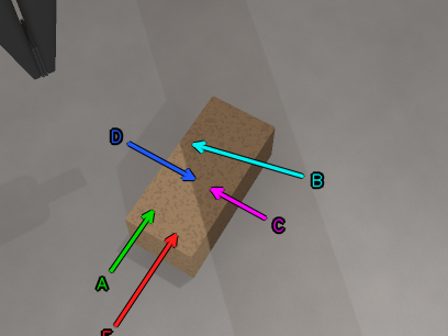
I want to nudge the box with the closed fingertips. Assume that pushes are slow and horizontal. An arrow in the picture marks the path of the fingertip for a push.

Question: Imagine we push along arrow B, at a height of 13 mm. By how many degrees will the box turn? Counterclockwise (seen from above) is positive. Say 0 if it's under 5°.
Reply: 50

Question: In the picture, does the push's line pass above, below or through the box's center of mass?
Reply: Above it

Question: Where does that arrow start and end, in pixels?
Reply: From (302, 176) to (194, 144)
